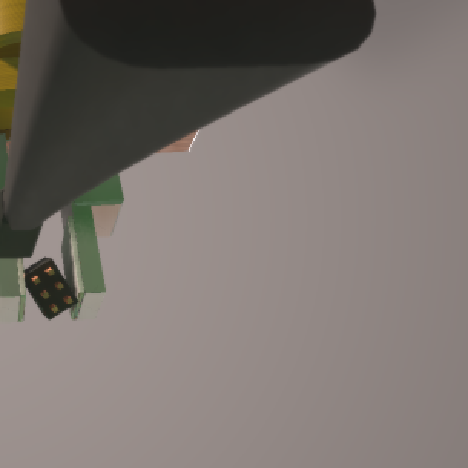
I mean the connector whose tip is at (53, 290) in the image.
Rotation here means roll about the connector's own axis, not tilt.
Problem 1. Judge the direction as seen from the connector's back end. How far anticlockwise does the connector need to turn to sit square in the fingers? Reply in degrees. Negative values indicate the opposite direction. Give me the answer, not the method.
29
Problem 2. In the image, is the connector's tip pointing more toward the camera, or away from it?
toward
